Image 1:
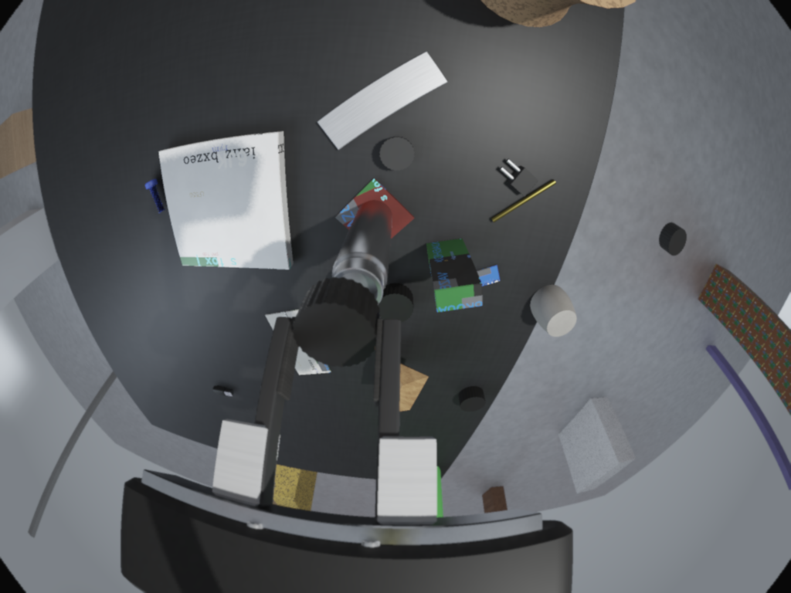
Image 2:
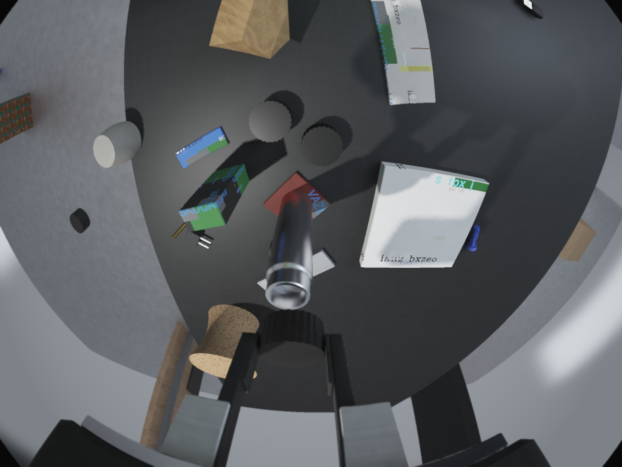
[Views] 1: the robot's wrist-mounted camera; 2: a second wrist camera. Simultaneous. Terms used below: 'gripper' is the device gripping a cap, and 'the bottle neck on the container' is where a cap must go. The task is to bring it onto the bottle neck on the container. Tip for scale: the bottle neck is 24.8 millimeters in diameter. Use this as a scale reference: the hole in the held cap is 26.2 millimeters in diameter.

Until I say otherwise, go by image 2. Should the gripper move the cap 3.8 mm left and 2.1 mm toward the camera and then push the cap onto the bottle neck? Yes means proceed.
Yes. It's already straight, so go ahead.

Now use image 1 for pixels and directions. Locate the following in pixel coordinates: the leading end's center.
(341, 310)

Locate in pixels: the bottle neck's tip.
(355, 291)

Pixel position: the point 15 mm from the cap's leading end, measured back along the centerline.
(334, 334)

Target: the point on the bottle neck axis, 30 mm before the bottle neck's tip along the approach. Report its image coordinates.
(345, 335)

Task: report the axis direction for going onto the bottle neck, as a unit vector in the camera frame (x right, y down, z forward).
[0.02, -0.56, 0.83]

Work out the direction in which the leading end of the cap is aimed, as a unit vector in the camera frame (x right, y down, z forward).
[0.02, -0.56, 0.83]

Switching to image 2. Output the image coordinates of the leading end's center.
(292, 326)

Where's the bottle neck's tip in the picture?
(287, 297)

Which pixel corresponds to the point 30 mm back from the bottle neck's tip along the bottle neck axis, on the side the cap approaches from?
(283, 346)

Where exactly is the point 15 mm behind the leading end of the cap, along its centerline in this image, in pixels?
(291, 352)

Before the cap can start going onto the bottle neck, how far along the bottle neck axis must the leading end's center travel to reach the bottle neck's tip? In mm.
17.3 mm

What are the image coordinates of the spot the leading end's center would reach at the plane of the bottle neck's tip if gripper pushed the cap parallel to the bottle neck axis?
(294, 300)

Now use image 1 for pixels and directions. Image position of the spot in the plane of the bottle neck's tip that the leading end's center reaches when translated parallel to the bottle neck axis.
(347, 287)
